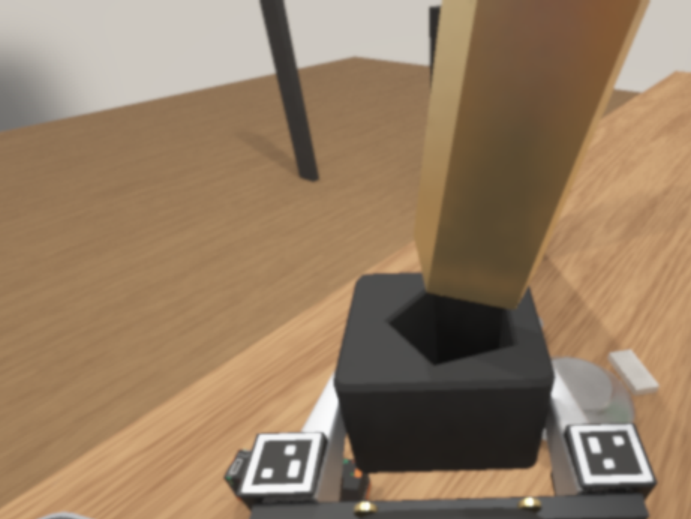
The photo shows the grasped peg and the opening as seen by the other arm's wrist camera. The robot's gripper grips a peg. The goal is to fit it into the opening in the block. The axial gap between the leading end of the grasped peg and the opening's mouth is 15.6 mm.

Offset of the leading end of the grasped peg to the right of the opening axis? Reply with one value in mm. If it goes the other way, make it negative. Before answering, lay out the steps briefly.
Tip at (474, 265), opening at (454, 318)
Gap along the axis ≈ 15.6 mm
Pushed straight in, it lands at (473, 310)
Its miss has a component of 18.7 px to the right
Scale that way ≈ 3.32 px/mm
Offset = 18.7 / 3.32 = 5.6 mm
So: 5.6

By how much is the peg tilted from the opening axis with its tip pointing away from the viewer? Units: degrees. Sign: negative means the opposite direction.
8

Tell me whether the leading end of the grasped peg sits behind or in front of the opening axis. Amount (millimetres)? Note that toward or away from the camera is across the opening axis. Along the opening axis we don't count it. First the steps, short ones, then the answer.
Tip at (474, 265), opening at (454, 318)
Gap along the axis ≈ 15.6 mm
Pushed straight in, it lands at (473, 310)
Its miss has a component of 9.0 px away from the viewer
Scale that way ≈ 2.02 px/mm
Offset = 9.0 / 2.02 = 4.5 mm
So: behind, 4.5 mm

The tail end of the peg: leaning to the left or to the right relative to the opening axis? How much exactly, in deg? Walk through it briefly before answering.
Tip at (474, 265)
50 mm back along its center line: (530, 61)
If it were straight, that would be at (482, 47)
The difference has a component of 46.8 px to the right
At about 5.12 px/mm, that's 46.8 / 5.12 = 9.1 mm
Its tail end leans asin(9.1 / 50) = 10° that way, so its tip points to the left
So: right, 10°

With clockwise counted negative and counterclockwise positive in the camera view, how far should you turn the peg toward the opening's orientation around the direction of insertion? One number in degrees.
+26°
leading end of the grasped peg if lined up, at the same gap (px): (454, 273)
